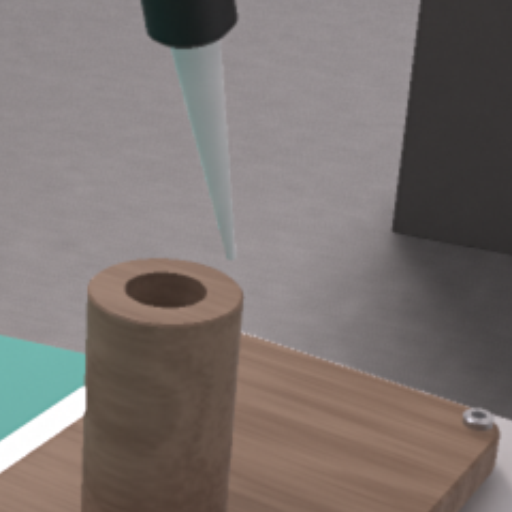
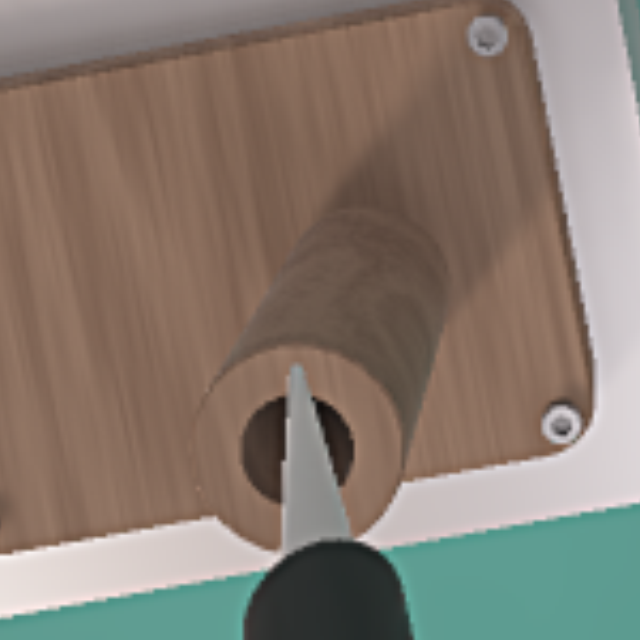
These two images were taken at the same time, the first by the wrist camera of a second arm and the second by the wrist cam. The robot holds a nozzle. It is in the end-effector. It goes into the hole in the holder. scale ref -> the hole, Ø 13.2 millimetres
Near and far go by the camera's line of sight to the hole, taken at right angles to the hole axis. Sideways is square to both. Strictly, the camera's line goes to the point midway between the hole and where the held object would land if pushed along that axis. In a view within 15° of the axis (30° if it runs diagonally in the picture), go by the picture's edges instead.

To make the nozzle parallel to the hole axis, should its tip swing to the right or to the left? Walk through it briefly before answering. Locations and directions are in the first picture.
Tip at (231, 257)
30 mm back along its center line: (201, 82)
If it were straight, that would be at (245, 62)
The difference has a component of 42.9 px to the left
At about 7.22 px/mm, that's 42.9 / 7.22 = 5.9 mm
Its tail end leans asin(5.9 / 30) = 11° that way, so its tip points to the right
Answer: left
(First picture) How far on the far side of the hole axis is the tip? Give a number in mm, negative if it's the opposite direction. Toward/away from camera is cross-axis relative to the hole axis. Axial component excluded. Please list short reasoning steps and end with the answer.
The first picture: tip at (231, 257), hole at (165, 289)
The second picture: tip at (296, 370), hole at (297, 451)
Let g be the gap along the axis, d the offset away from the first picture's camera, and s the offset to the right in the first picture
s ≈ 9.7 mm
In the first picture it looks 5.3 mm out along the axis: 0.9 g + 0.43 d - 0.01 s = 5.3
In the second picture it looks -6.7 mm out along the axis: 0.53 g + 0.77 d - 0.37 s = -6.7
Solving: g = 11.8 mm, d = -12.2 mm
Answer: -12.2
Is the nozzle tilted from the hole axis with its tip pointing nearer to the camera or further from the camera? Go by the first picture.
further
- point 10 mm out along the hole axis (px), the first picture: (168, 232)
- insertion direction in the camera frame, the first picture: [-0.07, 0.90, 0.43]
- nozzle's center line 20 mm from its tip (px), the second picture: (308, 477)
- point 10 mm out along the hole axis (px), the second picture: (274, 503)
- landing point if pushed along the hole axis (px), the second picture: (321, 319)
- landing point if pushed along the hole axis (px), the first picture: (226, 328)
